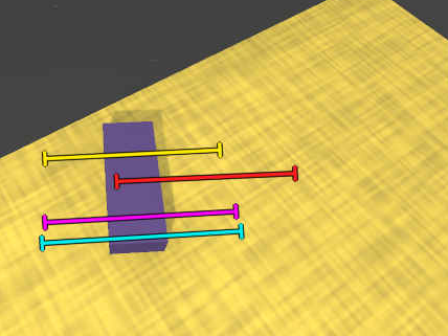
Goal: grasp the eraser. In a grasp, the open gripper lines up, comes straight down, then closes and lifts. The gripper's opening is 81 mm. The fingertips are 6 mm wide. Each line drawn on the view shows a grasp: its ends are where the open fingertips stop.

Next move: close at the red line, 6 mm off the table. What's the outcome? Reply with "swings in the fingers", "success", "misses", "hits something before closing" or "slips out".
hits something before closing
